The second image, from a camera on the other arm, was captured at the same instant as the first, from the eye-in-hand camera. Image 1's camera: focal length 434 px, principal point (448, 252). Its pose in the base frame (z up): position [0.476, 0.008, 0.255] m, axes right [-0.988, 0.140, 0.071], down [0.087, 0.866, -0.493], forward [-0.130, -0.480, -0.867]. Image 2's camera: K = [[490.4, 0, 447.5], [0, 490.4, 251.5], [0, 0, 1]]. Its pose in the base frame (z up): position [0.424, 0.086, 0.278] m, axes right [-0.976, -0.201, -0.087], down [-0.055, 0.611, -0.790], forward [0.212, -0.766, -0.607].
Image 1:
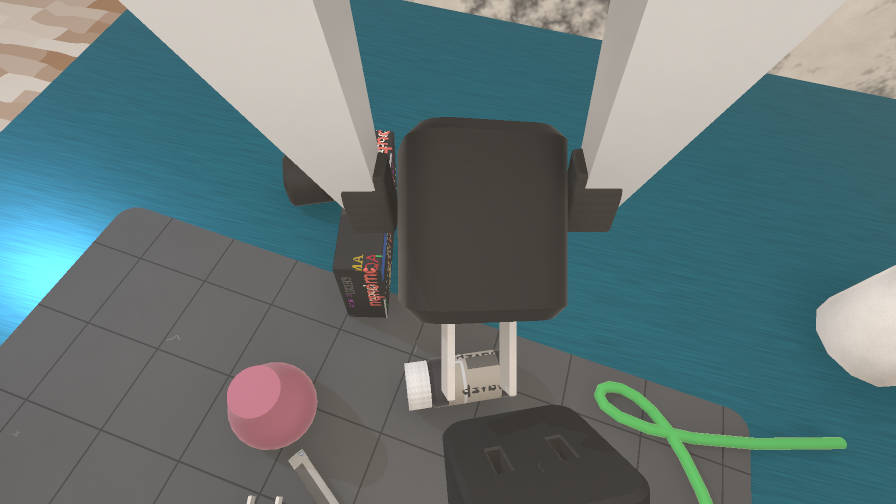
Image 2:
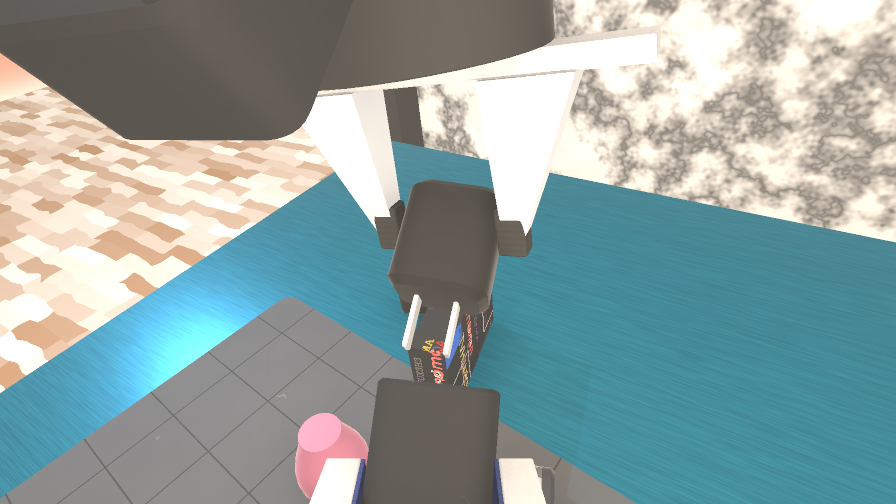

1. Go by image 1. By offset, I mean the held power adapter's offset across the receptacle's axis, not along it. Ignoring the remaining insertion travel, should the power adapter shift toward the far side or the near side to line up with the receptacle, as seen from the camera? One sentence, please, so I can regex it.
It should shift toward the near side.

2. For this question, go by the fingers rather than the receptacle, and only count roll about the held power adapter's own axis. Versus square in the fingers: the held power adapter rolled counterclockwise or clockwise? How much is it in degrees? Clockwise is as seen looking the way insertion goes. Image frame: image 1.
16° counterclockwise

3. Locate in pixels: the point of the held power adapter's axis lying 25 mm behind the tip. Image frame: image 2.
(443, 276)

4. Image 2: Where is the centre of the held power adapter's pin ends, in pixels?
(425, 352)

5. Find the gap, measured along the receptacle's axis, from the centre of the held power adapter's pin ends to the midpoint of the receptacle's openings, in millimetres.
9

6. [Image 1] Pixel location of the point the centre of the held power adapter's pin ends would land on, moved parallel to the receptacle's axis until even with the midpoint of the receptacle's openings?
(481, 435)

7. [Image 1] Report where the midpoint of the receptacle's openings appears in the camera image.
(530, 452)

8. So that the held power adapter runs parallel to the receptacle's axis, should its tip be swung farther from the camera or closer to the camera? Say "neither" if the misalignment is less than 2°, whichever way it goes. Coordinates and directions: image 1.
Farther

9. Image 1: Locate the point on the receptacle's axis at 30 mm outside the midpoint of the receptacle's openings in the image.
(520, 299)

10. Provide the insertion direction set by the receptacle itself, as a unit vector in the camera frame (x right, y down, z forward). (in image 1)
[0.08, 0.99, 0.11]

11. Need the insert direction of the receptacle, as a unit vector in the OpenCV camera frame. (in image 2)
[-0.10, 0.96, -0.27]

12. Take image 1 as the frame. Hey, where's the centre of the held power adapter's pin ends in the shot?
(478, 394)

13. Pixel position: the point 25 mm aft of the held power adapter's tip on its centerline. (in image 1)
(478, 272)

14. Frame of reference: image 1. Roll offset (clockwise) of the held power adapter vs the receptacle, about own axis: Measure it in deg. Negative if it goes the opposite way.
-1

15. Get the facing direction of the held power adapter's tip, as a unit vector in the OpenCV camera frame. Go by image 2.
[-0.21, 0.92, -0.34]

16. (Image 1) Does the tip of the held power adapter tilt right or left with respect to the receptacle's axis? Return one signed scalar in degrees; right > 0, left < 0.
-4

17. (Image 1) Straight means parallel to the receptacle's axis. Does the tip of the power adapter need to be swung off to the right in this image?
Yes.

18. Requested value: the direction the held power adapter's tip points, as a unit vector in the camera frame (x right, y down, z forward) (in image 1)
[0.00, 1.00, 0.01]

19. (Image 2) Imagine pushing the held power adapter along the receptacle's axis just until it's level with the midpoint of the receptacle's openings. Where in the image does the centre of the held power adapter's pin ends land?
(422, 382)

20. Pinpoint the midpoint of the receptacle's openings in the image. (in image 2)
(441, 384)

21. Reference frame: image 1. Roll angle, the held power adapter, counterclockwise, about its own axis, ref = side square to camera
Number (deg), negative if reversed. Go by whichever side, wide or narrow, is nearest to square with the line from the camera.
16

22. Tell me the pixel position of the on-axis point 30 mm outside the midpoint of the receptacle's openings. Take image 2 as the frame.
(452, 280)

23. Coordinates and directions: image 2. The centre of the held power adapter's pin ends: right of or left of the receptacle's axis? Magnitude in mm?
6 mm left

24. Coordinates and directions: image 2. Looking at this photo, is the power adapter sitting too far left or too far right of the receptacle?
It's sitting too far left.
